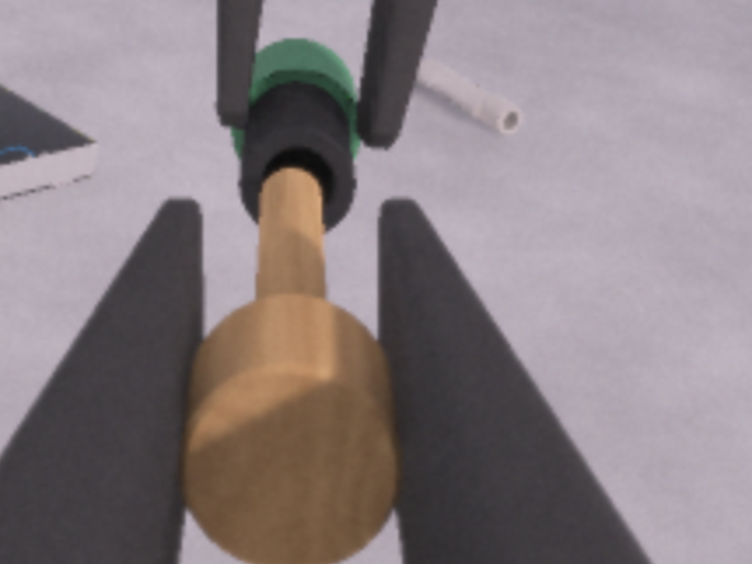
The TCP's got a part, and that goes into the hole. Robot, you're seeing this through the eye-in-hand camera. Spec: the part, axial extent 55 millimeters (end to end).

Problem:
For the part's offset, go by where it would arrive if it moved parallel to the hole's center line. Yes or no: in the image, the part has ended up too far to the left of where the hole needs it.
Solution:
Yes

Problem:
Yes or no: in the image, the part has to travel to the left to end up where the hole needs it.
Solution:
No
